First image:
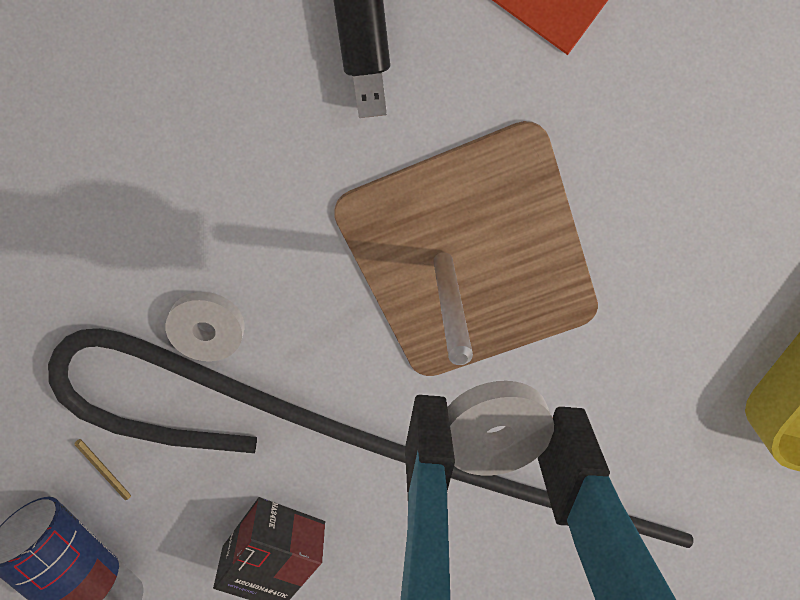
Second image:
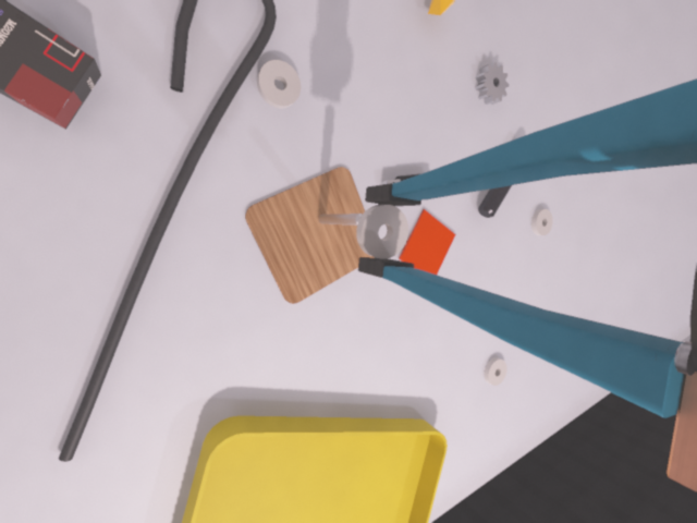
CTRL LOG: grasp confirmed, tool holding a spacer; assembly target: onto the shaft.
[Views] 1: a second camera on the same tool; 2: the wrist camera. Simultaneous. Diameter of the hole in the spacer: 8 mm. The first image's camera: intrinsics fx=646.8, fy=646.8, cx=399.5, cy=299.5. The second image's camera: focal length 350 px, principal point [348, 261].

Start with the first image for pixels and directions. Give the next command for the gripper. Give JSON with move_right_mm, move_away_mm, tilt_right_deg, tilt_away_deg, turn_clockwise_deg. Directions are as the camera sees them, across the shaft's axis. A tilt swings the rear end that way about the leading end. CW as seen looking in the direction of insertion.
{"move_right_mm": -4.8, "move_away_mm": -3.3, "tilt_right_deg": -4, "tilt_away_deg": -4, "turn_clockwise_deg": 0}
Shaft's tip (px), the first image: [461, 359]
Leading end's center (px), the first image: [493, 420]
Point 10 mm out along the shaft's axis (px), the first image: [465, 383]
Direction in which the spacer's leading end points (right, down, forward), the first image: [-0.12, -0.58, 0.81]
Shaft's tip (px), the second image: [361, 219]
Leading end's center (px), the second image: [379, 230]
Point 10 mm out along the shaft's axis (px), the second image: [371, 219]
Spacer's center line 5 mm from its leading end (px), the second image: [385, 232]
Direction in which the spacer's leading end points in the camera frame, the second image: [-0.43, -0.20, 0.88]
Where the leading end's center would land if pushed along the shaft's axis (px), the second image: [358, 229]
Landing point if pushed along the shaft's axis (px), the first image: [481, 365]
